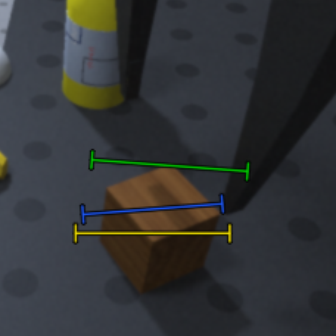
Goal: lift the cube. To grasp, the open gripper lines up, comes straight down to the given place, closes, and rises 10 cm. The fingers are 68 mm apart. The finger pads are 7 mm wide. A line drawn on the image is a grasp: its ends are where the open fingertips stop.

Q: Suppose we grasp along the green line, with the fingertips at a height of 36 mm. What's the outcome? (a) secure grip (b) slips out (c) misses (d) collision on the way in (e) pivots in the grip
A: c
